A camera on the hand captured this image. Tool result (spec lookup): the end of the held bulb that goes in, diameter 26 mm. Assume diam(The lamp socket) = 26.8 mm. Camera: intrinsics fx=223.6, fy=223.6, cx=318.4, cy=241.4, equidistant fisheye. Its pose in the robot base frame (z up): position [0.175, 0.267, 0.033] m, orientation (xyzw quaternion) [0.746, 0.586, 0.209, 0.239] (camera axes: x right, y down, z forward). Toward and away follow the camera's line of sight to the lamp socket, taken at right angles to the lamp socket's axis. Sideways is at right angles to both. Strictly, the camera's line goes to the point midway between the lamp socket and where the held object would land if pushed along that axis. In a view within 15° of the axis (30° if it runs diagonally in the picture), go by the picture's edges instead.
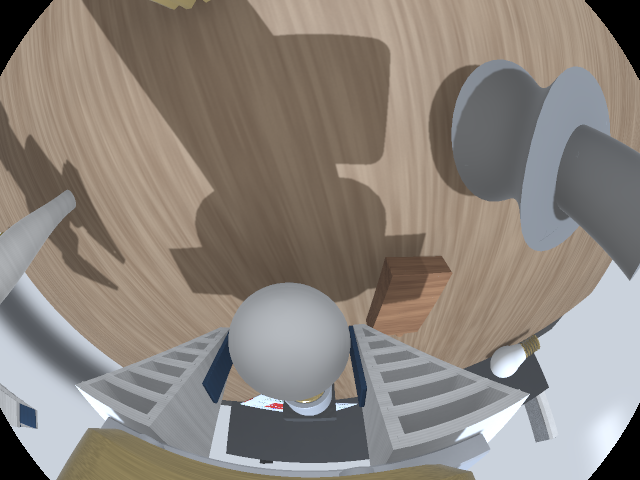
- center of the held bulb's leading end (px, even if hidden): (304, 383)
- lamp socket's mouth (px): (304, 383)
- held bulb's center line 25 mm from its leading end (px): (299, 368)
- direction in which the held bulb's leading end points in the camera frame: [0.05, 0.80, 0.60]
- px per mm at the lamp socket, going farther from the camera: 1.5
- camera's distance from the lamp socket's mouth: 14.6 cm
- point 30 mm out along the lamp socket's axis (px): (298, 367)
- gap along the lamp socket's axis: 7.8 mm
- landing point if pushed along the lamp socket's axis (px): (305, 386)

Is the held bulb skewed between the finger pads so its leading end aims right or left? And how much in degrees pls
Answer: 0 degrees

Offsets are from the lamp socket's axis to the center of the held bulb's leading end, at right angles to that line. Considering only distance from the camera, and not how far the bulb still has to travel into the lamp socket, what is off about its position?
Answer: It is too close to the camera

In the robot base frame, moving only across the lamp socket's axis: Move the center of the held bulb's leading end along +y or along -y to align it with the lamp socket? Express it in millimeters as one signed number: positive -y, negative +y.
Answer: +0.7

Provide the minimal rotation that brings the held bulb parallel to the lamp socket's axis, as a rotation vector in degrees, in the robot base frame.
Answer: [0, 0, 0]

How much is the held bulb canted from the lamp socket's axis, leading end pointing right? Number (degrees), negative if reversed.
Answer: 0

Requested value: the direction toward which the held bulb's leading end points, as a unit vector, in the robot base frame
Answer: [0.98, -0.18, 0.00]

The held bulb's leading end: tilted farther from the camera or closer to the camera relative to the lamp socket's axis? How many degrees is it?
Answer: 0 degrees
